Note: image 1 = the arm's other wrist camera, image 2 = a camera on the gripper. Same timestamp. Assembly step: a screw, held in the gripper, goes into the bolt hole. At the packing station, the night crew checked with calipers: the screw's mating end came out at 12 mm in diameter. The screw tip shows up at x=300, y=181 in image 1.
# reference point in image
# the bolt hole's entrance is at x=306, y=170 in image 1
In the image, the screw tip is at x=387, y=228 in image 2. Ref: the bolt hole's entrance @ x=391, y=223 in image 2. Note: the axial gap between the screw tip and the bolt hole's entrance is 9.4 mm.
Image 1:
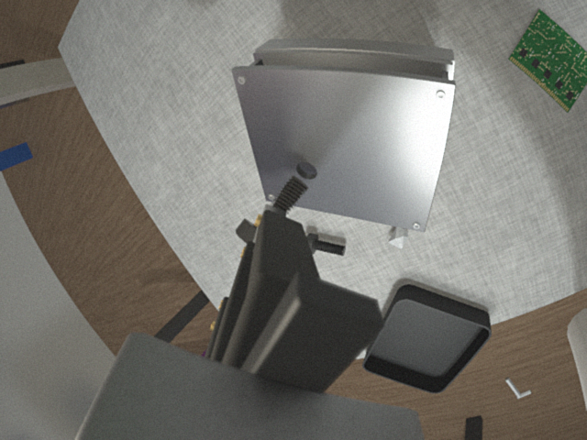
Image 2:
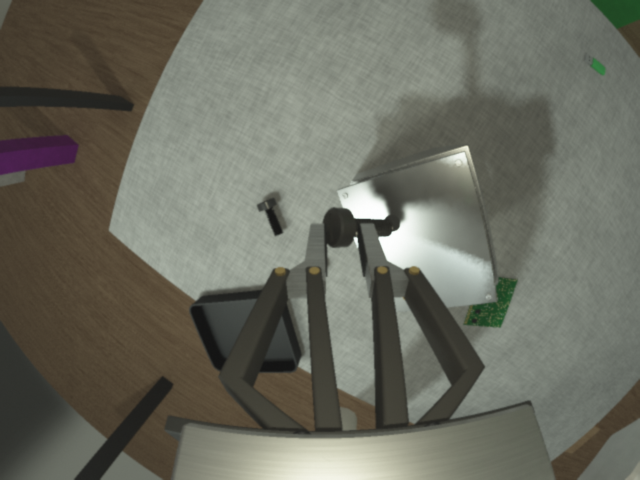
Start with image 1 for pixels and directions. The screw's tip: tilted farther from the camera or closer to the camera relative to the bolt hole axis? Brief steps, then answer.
If it were straight, the screw would be seen about 48° from end-on
It's seen about 82° from end-on
Its rear end leans 82 - 48 = 34° farther from the camera, so its tip points closer to the camera
Answer: Closer
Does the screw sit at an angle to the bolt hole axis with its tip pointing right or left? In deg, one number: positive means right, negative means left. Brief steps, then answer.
Tip at x=300, y=181
10 mm back along its center line: x=288, y=196
If it were straight, that would be at x=293, y=194
The difference has a component of 3.2 px left
At about 1.93 px/mm, that's 3.2 / 1.93 = 1.7 mm
Its rear end leans asin(1.7 / 10) = 10° that way, so its tip points right
Answer: 10
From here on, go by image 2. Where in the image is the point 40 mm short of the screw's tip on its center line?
x=334, y=227
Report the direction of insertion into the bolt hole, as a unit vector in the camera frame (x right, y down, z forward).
[0.50, -0.37, 0.78]
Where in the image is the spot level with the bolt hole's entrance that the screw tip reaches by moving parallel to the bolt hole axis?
x=391, y=223
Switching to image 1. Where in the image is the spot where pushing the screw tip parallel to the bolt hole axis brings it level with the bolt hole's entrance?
x=306, y=170
